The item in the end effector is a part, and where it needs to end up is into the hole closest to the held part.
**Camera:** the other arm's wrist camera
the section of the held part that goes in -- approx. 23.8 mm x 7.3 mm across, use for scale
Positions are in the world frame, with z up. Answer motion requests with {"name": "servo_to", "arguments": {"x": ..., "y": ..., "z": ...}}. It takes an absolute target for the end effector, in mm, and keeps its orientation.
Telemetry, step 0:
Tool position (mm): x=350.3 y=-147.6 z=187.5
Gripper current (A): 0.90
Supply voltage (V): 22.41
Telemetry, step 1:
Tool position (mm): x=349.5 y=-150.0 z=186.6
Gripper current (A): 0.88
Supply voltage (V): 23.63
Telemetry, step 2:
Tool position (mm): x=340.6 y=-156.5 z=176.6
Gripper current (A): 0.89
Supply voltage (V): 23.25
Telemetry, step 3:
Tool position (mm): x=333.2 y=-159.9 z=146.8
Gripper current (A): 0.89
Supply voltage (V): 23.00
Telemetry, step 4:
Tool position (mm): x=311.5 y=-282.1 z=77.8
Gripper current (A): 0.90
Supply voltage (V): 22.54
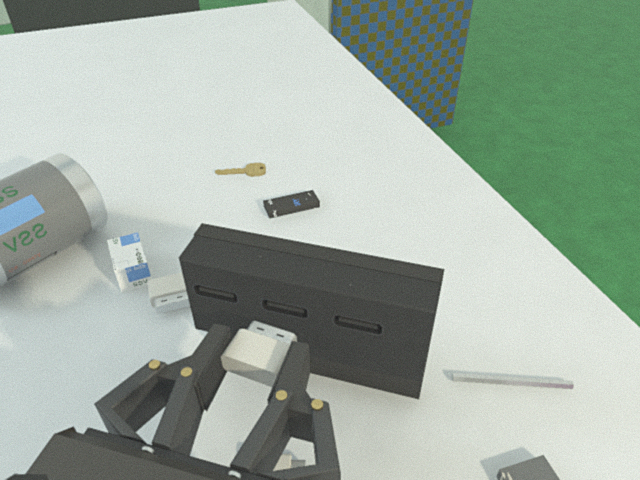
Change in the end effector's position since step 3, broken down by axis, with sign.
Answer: x=-21.7 y=-122.2 z=-69.0
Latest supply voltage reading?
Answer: 22.54 V
